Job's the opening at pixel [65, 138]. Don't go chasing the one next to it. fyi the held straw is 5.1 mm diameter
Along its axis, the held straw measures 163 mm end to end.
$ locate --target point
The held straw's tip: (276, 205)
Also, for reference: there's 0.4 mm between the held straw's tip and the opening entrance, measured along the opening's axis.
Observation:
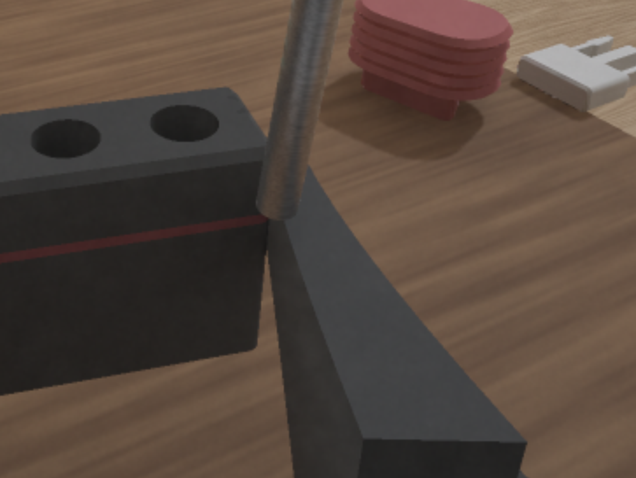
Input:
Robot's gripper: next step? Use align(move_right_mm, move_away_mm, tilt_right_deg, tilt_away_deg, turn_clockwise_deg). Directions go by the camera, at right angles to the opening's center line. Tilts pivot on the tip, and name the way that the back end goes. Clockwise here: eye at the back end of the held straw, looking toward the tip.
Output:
align(-27.6, 14.6, -3, 6, 0)
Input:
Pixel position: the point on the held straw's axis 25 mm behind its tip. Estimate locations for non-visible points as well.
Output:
(311, 31)
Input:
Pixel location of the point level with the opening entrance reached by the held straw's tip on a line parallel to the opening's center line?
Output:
(276, 208)
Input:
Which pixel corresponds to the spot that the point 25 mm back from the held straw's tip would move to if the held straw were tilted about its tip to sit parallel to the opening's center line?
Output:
(295, 20)
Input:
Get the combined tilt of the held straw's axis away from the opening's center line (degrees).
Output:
6°
